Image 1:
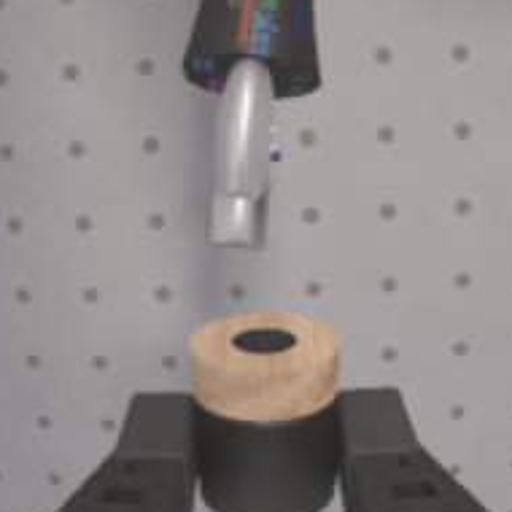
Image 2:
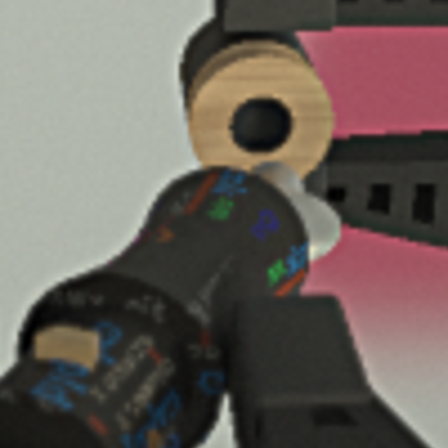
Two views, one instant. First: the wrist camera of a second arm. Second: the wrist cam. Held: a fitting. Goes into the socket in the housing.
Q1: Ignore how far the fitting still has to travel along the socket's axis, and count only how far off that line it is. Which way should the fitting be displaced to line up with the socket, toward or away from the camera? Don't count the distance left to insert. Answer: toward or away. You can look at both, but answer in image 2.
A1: toward
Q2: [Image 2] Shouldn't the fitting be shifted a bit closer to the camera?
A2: Yes
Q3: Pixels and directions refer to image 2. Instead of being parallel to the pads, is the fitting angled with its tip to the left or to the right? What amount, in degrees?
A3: Right, 21°
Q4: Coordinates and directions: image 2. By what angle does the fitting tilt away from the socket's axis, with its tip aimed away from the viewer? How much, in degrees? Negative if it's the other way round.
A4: 13
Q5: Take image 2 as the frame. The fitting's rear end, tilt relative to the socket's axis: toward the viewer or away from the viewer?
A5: Toward
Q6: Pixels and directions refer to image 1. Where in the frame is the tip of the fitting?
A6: (235, 245)
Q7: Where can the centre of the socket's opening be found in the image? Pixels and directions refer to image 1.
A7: (264, 340)
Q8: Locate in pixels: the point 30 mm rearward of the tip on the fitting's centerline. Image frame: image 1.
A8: (255, 22)
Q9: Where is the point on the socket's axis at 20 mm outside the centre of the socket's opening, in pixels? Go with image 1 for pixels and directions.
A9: (261, 191)
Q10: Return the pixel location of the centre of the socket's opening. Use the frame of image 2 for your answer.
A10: (261, 125)
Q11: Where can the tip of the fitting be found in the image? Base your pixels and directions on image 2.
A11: (274, 189)
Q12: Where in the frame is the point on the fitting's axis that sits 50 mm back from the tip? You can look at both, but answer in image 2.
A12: (135, 354)
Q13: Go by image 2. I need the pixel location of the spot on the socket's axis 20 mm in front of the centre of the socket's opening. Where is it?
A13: (281, 187)
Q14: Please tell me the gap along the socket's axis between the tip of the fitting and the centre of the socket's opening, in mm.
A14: 13.1 mm
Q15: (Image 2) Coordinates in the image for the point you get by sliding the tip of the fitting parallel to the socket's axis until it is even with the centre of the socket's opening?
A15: (261, 149)
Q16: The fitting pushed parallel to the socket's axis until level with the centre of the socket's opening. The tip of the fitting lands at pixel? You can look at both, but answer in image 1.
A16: (238, 341)
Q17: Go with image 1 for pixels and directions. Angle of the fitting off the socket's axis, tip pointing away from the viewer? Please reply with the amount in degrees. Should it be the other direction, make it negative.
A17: -21
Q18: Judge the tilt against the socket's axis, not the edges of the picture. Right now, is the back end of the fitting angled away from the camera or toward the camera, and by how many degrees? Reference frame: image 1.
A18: Away from the camera, 21 degrees
